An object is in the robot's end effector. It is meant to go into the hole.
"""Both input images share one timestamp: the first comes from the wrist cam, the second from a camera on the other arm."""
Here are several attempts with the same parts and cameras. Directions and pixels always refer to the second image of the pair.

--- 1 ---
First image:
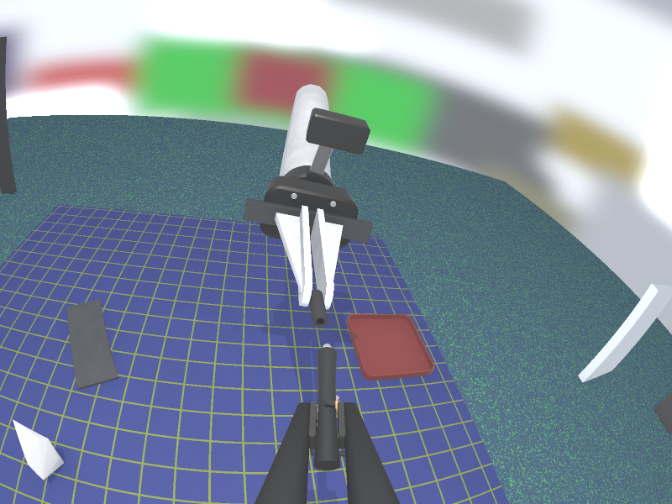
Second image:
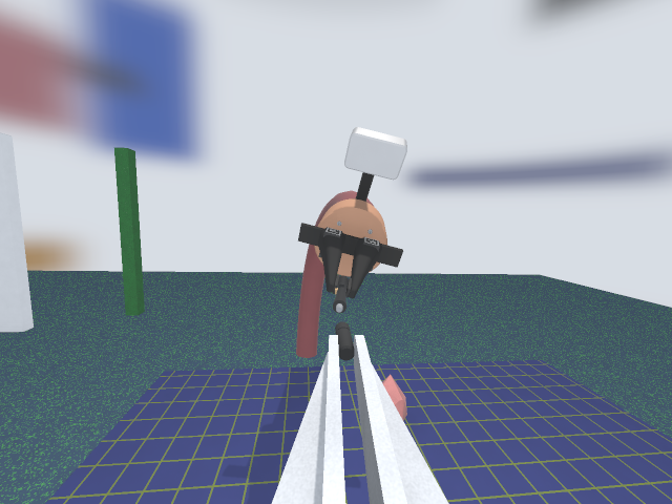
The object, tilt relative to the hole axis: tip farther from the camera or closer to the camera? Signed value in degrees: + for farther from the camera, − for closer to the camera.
-2.8
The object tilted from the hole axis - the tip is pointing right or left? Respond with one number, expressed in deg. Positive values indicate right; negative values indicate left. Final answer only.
-7.2
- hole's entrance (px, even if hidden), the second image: (342, 328)

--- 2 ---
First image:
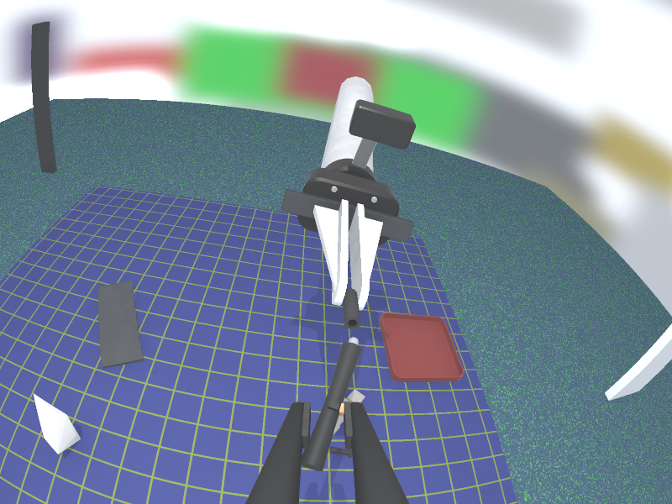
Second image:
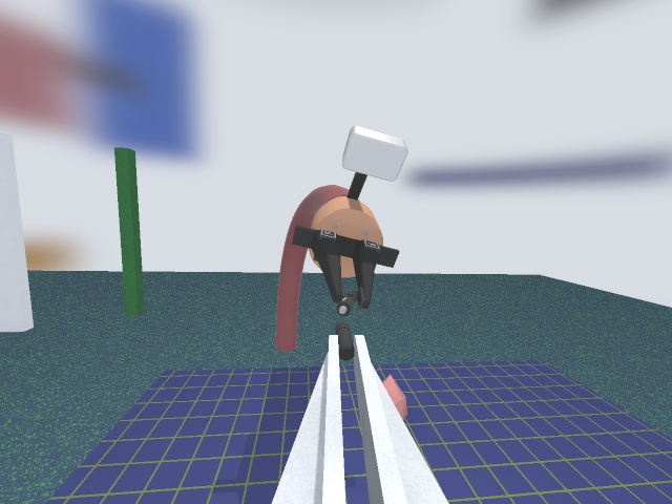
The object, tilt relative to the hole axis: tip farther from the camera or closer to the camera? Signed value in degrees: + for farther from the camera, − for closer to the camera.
-16.1
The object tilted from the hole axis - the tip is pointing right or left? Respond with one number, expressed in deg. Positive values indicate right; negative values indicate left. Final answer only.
-11.9
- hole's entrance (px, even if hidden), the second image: (342, 328)

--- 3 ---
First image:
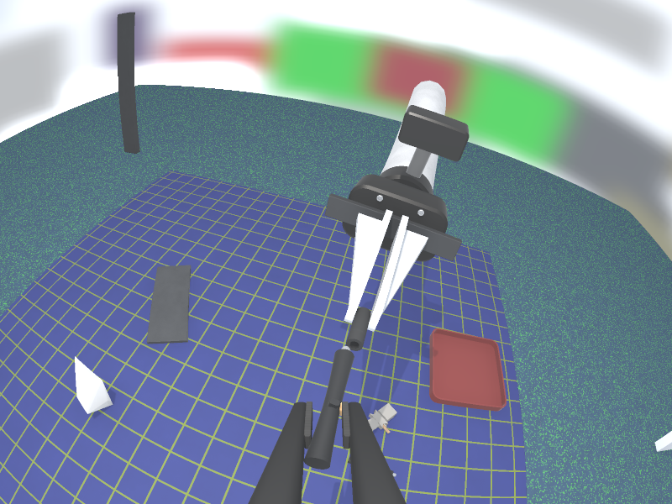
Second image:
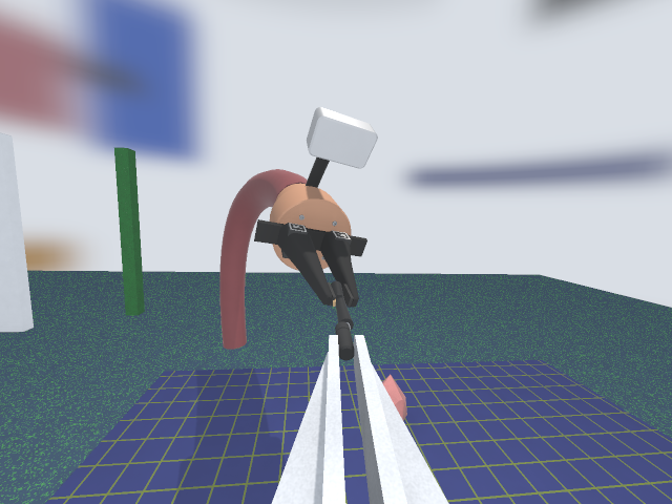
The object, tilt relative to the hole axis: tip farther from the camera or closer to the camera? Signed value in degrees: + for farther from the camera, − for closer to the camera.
4.4
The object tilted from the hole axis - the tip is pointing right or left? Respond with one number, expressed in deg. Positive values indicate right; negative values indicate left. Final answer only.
1.8
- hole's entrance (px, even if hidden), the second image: (342, 328)
